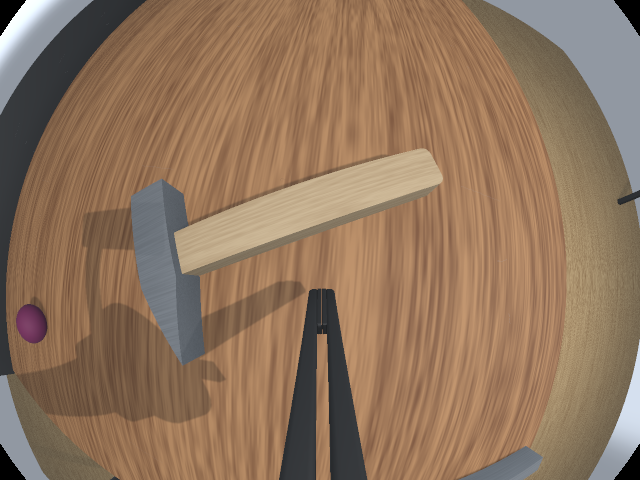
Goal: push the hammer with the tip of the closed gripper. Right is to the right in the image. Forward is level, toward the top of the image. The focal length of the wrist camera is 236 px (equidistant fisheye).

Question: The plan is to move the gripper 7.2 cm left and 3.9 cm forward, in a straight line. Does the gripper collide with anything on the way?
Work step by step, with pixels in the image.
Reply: Path of the gripper's tip: [321, 293] to [194, 218]
Height above the table: 1.6 cm to 1.6 cm
After 3.9 cm, a finger hits the hammer at [245, 251].
Answer: Yes.

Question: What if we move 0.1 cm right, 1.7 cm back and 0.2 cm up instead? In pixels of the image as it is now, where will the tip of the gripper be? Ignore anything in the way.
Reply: [323, 327]

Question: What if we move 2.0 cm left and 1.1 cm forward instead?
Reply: [281, 270]

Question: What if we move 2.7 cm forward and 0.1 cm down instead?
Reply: [321, 239]
